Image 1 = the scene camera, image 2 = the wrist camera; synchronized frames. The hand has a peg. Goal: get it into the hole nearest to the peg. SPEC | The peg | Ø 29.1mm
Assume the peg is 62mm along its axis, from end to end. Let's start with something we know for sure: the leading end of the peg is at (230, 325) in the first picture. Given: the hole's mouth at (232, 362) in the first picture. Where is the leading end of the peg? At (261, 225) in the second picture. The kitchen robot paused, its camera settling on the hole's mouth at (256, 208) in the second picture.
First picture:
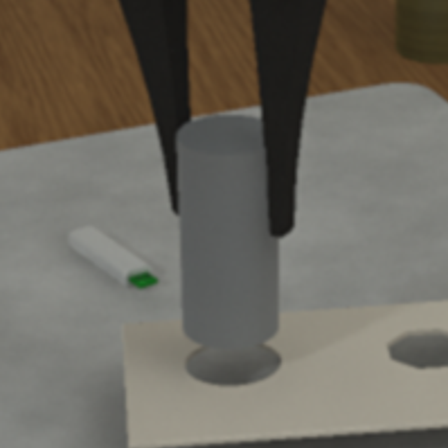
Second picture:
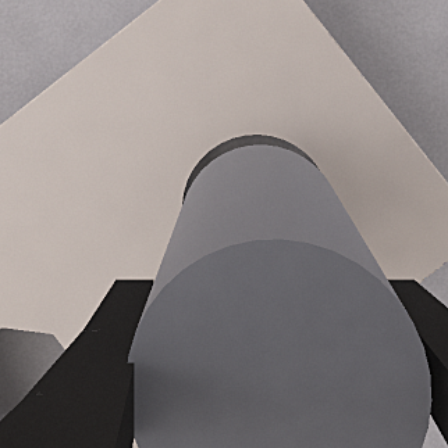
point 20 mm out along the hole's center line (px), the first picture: (230, 303)
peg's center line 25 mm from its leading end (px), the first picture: (229, 250)
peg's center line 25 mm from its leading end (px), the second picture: (265, 269)
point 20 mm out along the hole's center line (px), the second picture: (262, 236)
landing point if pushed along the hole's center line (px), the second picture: (257, 208)
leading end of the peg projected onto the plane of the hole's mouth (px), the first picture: (232, 362)

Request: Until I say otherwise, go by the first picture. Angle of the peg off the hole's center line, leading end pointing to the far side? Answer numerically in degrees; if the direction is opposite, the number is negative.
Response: 1

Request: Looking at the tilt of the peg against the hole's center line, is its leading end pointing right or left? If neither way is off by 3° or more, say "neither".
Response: neither
